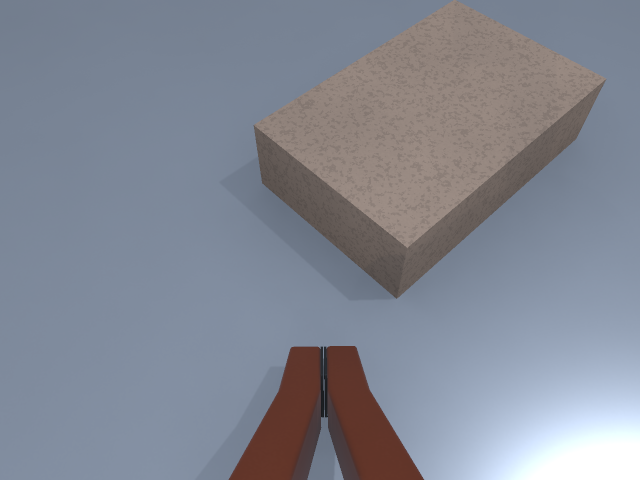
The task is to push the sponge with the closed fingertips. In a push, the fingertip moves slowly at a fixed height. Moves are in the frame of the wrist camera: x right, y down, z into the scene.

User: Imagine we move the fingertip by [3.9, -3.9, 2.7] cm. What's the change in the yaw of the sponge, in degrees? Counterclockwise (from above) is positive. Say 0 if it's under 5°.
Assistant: 12

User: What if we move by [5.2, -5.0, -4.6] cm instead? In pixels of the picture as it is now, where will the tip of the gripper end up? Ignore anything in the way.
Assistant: [569, 183]
